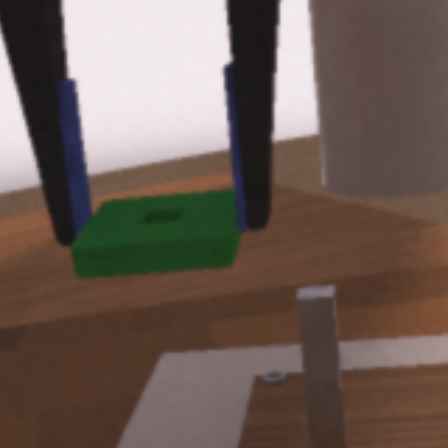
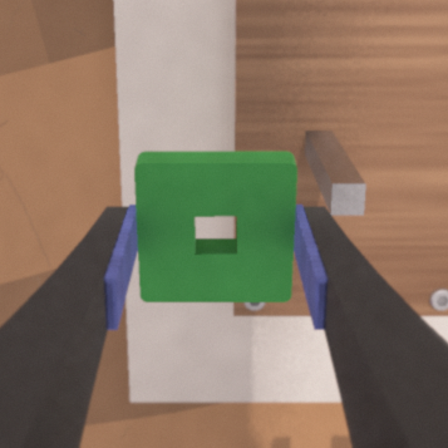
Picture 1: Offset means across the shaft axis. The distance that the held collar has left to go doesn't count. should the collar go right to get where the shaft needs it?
yes

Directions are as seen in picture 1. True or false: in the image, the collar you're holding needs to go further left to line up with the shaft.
False

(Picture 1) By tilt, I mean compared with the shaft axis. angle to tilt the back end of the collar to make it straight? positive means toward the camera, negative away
-5.3°
